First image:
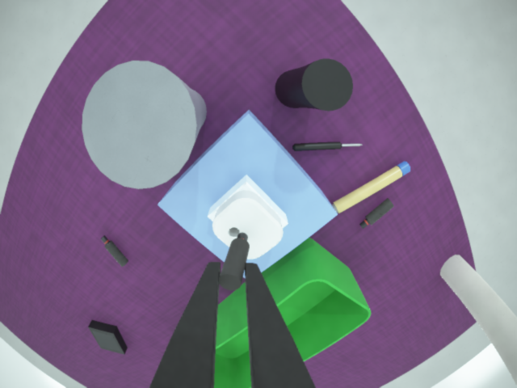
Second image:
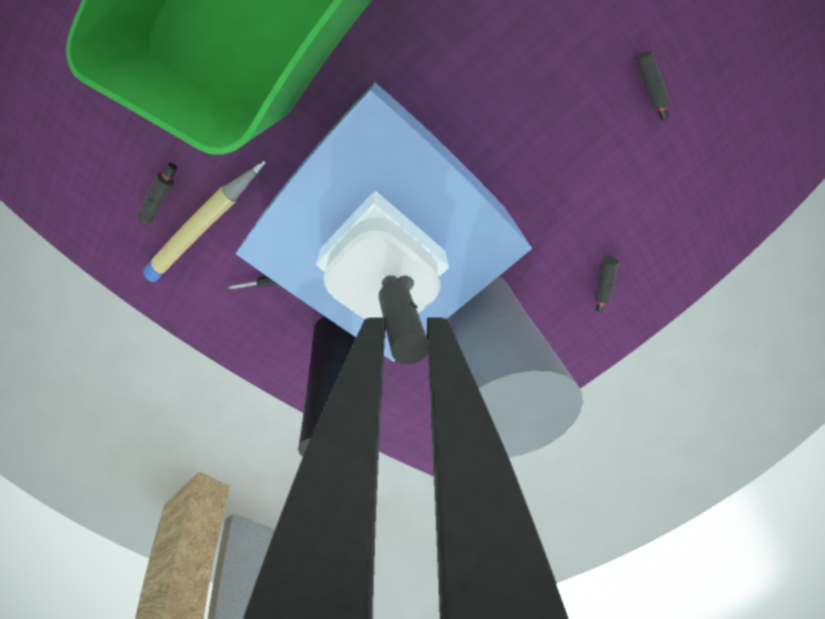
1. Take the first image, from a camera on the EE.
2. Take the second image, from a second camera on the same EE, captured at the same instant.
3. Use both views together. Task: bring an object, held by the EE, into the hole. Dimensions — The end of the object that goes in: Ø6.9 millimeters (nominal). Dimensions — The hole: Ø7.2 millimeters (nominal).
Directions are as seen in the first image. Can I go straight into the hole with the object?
Not yet. Tilt the object's tail end 8 degrees right and 4 degrees toward the camera, pivoting on its tip. Shift the object 6 mm left and 2 mm toward the camera. Then push it straight in.
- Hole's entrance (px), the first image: (234, 232)
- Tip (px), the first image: (242, 236)
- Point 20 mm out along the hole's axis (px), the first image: (232, 250)
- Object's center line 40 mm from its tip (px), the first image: (230, 279)
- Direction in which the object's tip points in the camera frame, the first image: [0.11, -0.42, 0.90]
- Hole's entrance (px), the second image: (404, 283)
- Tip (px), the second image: (390, 282)
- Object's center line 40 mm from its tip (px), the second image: (409, 345)
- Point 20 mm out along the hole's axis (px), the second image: (407, 313)
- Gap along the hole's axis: 2 mm
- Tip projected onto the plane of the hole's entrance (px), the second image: (390, 280)
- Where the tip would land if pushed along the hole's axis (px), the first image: (242, 235)
